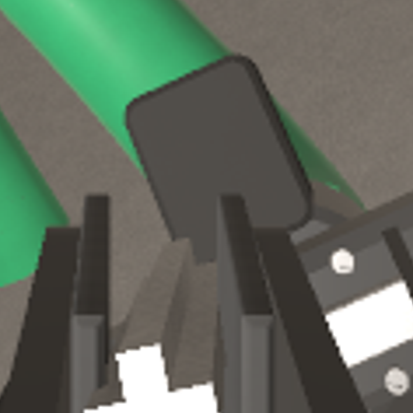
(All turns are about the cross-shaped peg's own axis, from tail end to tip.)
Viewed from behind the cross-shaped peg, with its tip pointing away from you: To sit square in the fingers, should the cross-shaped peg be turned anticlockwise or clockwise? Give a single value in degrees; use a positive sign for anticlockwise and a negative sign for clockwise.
-13
